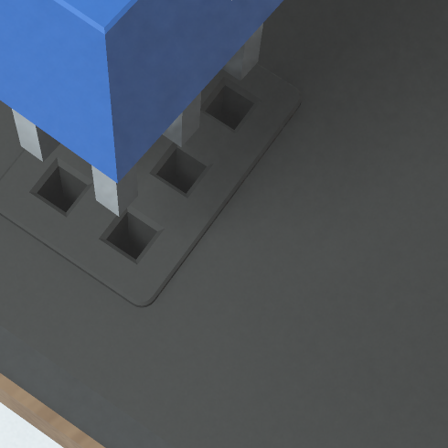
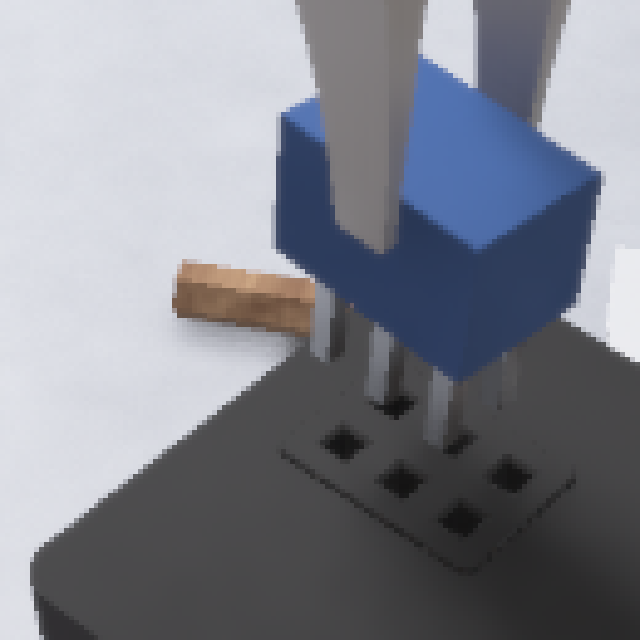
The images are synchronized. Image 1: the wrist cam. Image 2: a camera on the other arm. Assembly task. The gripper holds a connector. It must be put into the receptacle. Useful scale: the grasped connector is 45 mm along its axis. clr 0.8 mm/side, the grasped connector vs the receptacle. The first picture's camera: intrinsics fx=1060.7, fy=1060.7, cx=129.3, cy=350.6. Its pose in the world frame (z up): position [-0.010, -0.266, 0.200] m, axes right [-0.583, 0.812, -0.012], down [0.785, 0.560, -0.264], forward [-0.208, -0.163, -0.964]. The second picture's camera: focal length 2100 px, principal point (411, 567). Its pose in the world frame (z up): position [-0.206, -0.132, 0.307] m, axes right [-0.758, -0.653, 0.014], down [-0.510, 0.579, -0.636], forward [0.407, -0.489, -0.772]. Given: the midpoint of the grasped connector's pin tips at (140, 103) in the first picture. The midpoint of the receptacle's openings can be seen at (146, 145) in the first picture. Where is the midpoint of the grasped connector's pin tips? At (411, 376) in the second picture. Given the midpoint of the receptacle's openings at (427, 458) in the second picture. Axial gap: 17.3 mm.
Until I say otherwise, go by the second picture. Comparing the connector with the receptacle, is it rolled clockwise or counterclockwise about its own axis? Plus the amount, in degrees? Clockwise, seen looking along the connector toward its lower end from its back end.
clockwise, 3.3 degrees
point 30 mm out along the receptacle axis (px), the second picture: (431, 320)
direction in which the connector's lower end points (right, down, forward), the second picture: [-0.09, 0.64, 0.76]
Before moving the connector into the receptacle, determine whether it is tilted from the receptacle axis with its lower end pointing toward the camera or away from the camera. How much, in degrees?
toward, 0.8 degrees
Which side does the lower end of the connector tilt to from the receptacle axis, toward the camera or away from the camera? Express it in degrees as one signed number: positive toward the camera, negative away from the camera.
0.8
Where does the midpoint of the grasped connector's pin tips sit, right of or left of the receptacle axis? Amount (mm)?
left, 2.8 mm
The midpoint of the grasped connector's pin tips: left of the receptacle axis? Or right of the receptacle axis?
left
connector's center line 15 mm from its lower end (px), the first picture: (138, 28)
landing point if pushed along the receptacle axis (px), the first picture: (141, 163)
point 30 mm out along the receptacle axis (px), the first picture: (147, 26)
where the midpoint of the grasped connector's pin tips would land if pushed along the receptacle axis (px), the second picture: (409, 453)
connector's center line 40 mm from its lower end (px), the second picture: (437, 168)
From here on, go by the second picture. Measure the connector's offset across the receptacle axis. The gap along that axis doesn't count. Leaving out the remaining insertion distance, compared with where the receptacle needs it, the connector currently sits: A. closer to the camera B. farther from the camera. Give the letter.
B
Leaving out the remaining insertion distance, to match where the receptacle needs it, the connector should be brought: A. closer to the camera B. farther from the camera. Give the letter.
A
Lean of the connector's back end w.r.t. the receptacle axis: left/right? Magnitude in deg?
right, 4.4 degrees
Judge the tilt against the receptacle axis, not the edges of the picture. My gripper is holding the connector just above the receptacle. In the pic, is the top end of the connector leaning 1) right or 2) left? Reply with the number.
1
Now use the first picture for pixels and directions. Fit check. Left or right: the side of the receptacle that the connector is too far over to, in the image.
Left
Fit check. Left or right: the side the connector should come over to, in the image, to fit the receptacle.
Right
